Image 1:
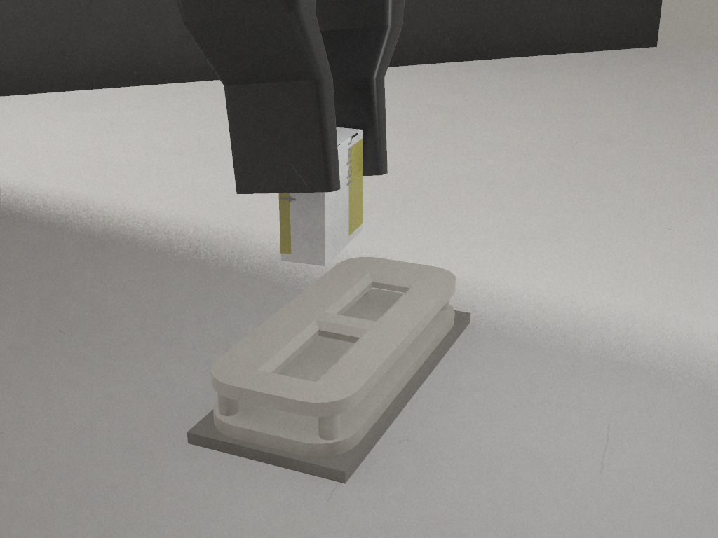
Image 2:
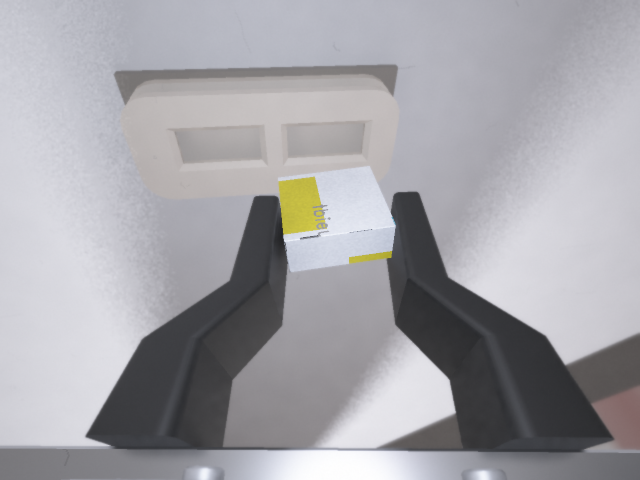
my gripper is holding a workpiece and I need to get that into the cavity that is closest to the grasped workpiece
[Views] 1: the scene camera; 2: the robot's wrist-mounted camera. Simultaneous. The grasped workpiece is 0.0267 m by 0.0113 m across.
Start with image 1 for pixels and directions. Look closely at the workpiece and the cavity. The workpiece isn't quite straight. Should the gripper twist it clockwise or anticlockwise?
clockwise

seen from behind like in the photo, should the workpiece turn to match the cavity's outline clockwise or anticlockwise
clockwise

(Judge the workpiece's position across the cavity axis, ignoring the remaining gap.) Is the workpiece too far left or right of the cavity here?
right

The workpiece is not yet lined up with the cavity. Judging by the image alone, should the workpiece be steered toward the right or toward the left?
Toward the left

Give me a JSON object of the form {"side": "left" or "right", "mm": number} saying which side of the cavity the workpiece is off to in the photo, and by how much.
{"side": "right", "mm": 2}

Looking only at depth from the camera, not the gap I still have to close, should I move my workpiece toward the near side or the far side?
Toward the near side.

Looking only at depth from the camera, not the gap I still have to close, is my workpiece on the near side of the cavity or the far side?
It's on the far side.

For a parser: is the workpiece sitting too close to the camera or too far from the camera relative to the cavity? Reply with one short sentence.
It is too far from the camera.
